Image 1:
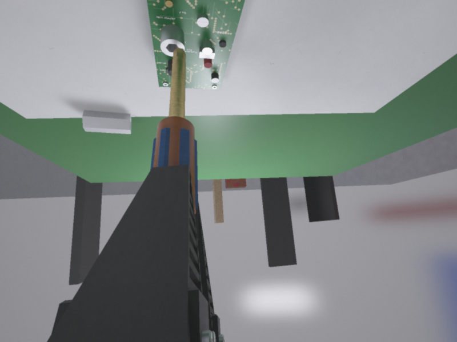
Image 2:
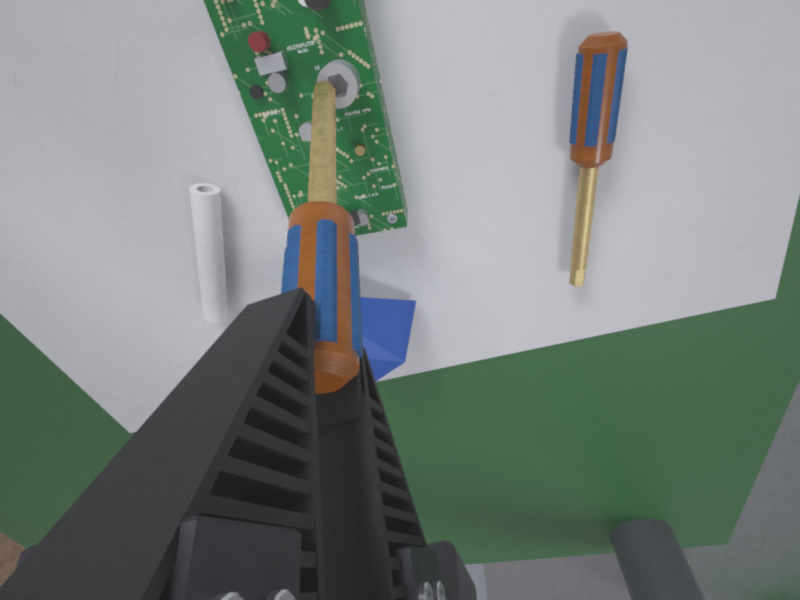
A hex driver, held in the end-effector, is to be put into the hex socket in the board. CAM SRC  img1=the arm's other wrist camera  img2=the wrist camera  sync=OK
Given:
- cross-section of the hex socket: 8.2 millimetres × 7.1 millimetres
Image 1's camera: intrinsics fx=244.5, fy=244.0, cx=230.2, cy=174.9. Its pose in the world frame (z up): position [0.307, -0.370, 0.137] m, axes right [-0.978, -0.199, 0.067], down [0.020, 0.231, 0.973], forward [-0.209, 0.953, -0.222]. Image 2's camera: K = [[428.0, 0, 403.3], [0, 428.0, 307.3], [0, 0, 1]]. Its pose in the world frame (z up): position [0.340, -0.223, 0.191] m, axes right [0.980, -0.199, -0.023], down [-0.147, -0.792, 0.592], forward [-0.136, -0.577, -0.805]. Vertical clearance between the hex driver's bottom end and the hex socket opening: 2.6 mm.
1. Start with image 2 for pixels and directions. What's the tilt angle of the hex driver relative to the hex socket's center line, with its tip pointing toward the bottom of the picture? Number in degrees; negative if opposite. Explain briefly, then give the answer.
Tip at [324, 90]
50 mm back along its center line: [322, 190]
If it were straight, that would be at [289, 127]
The difference has a component of 66.8 px toward the bottom of the picture
At about 3.94 px/mm, that's 66.8 / 3.94 = 17.0 mm
Its back end leans asin(17.0 / 50) = 20° that way, so its tip points toward the top of the picture
Answer: -20

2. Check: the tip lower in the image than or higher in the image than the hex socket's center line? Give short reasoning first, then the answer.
Tip at [324, 90], hex socket at [337, 86]
Gap along the axis ≈ 2.6 mm
Pushed straight in, it lands at [325, 88]
Its miss has a component of 2.2 px toward the bottom of the picture
Scale that way ≈ 3.26 px/mm
Offset = 2.2 / 3.26 = 0.7 mm
Answer: Lower

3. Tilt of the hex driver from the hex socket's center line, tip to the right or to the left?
Left

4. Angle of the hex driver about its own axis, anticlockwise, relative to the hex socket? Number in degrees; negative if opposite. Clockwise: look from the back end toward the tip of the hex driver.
-7
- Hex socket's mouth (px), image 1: [172, 48]
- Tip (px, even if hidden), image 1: [179, 52]
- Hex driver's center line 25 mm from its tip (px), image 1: [178, 78]
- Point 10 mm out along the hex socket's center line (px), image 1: [172, 62]
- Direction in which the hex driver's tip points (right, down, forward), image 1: [-0.09, -0.83, 0.55]
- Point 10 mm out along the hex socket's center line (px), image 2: [332, 91]
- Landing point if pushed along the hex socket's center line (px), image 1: [179, 48]
